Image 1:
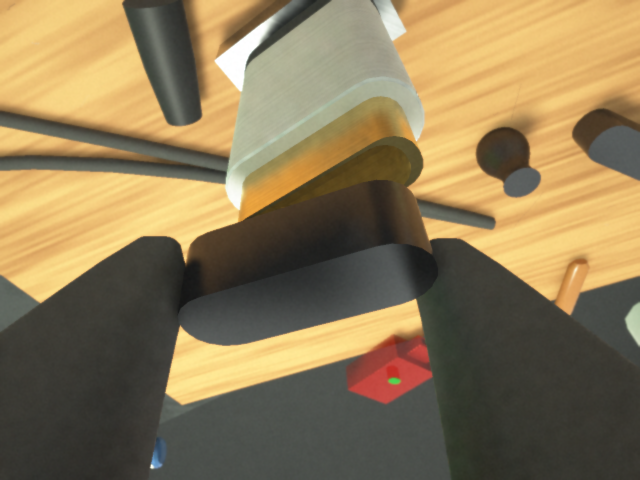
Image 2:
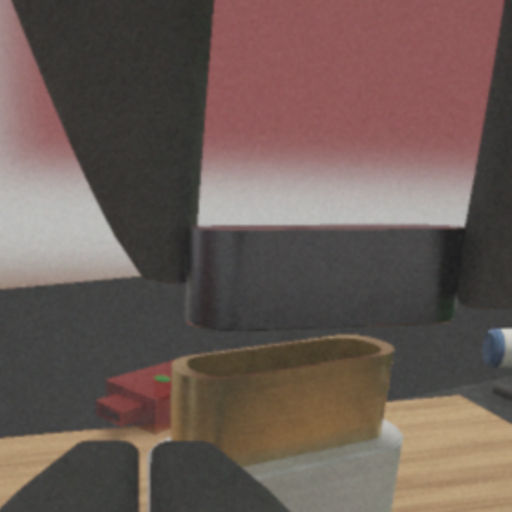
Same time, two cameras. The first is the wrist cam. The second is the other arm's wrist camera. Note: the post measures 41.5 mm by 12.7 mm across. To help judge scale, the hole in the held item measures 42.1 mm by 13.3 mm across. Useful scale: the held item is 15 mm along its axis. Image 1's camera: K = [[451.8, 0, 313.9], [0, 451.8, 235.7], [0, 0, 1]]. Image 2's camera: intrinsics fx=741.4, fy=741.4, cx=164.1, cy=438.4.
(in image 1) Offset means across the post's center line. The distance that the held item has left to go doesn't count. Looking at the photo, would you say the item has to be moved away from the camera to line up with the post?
No
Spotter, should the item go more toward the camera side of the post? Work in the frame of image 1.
Yes
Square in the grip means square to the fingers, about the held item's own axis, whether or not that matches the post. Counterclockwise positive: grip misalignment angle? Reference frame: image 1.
+22°
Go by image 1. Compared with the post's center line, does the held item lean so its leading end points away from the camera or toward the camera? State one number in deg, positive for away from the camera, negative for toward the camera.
-5
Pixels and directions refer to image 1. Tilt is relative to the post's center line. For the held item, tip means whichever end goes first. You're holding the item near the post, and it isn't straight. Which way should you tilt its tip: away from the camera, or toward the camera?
away
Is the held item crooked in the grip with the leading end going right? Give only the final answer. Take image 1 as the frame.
no
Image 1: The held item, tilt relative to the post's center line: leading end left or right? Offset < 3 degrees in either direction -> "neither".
neither
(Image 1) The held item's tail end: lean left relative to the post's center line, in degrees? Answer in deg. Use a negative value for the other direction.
-1
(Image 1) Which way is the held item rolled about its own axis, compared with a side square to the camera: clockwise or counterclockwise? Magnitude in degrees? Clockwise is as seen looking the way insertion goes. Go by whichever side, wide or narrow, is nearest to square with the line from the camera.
19 degrees counterclockwise
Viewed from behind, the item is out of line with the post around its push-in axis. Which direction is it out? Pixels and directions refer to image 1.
Clockwise
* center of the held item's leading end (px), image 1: [299, 236]
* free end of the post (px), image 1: [324, 203]
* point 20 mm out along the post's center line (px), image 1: [332, 277]
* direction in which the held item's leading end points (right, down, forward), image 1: [-0.07, -0.74, 0.67]
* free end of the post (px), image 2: [287, 355]
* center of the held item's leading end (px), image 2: [320, 319]
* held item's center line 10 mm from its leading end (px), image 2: [324, 258]
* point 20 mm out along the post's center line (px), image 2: [297, 233]
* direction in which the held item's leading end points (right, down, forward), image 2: [0.00, 0.95, 0.32]
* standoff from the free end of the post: 5.5 mm
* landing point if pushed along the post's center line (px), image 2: [317, 350]
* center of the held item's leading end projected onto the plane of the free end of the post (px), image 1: [299, 218]
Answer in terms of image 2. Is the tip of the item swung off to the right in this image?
Yes.
